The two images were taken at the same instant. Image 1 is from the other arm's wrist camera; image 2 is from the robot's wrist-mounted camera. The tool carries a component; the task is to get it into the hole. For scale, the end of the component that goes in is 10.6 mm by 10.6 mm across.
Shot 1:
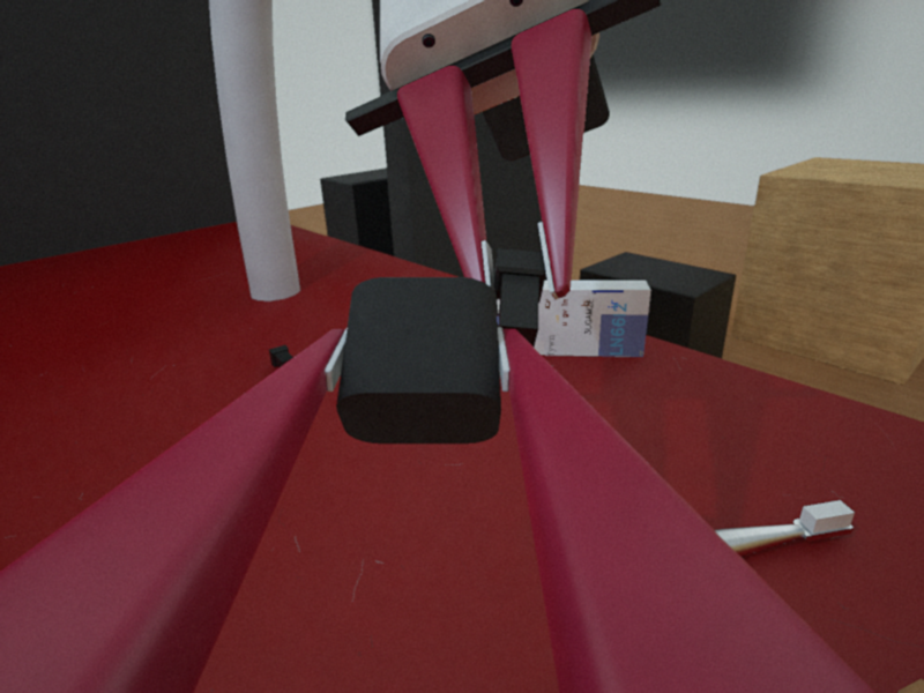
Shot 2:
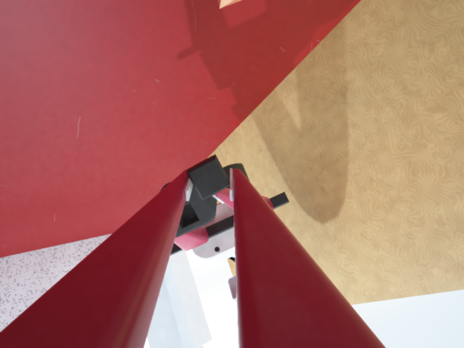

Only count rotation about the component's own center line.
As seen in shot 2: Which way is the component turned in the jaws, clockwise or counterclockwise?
counterclockwise
